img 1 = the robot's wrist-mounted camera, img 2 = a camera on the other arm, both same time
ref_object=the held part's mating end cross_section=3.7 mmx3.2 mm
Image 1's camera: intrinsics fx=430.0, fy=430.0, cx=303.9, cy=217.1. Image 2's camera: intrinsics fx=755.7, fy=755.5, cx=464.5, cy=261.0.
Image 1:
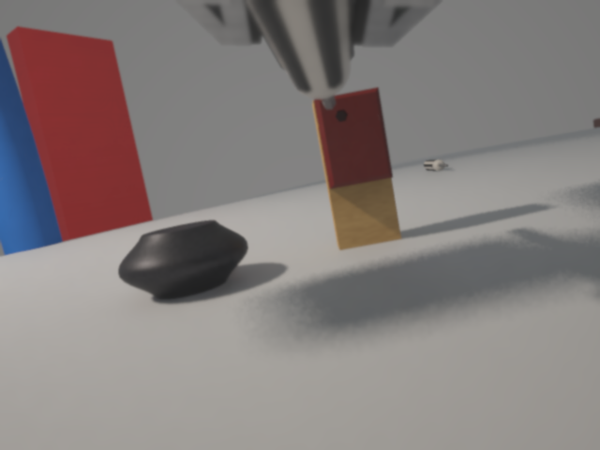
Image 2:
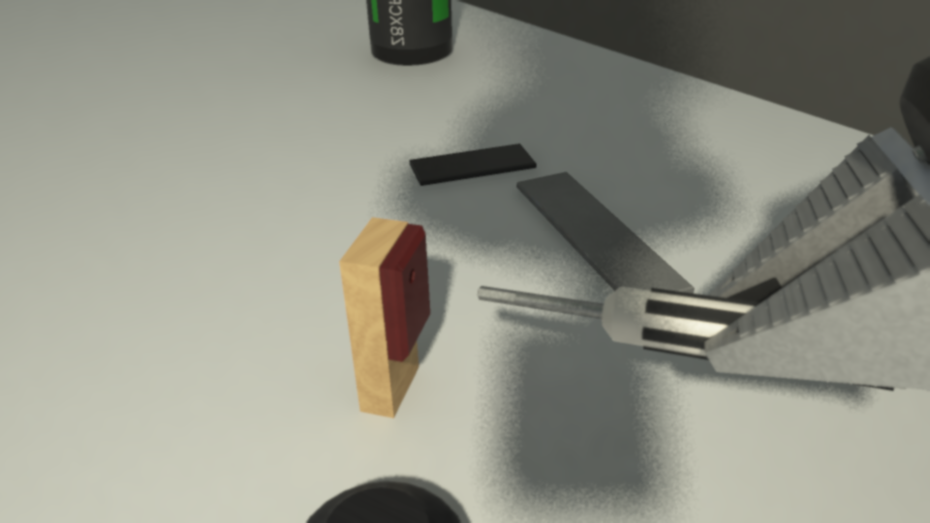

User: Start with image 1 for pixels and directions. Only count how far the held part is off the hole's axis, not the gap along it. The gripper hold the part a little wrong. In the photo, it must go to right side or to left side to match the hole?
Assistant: Right side

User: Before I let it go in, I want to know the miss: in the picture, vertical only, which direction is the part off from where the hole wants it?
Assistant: Up

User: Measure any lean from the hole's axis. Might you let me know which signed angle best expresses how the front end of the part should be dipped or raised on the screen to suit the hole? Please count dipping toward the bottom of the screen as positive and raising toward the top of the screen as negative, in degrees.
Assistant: -3.6°

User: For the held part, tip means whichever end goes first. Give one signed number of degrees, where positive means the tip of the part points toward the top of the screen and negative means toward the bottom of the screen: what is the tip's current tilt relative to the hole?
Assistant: -3.6

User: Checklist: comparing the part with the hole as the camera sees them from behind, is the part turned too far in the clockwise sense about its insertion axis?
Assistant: Yes

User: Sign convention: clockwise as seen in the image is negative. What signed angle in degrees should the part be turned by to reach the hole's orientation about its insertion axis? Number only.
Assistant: 11.2

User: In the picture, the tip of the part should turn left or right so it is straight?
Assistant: left

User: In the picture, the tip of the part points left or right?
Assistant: right

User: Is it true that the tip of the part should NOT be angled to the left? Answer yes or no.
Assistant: no
